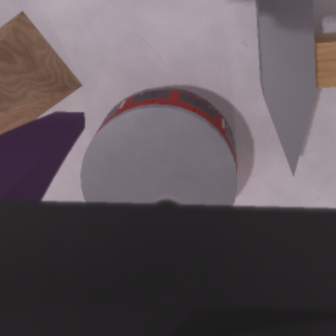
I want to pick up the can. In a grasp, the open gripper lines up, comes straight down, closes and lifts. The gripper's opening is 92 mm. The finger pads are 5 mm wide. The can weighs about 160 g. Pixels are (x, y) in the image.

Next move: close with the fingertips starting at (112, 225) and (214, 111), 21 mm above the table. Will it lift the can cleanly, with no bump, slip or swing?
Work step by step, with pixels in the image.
Way in: clear.
The fingers overlap it by 14 mm from their tips.
Width at the pads: 84 mm
Once gripped, the pads press on it head-on.
Weight: about 160 g
Center of mass: (162, 167), 1 mm horizontally from the middle of where it's gripped
The pads can hold that.
Answer: Yes.
